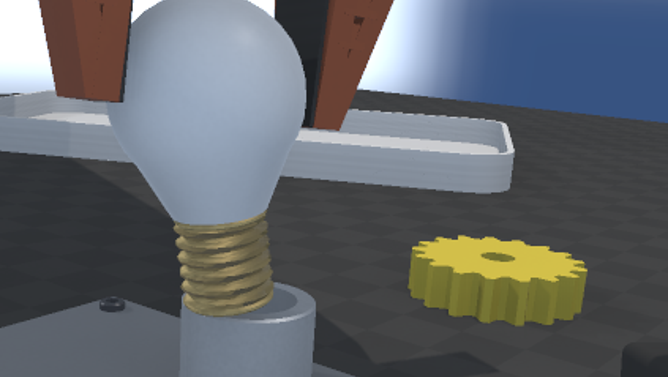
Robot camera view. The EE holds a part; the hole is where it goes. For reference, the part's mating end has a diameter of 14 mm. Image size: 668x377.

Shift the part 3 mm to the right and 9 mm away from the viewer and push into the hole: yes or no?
No. Tilt the part's tail end 8° to the right and 3° away from the viewer, pivoting on its lower end. Then make that move, and guide it straight in.
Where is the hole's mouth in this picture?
(249, 298)
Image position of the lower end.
(229, 300)
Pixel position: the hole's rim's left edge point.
(200, 296)
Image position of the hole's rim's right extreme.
(297, 300)
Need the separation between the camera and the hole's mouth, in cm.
14.3 cm
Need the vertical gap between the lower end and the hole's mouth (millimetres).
2 mm
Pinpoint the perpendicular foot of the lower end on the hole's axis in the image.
(249, 284)
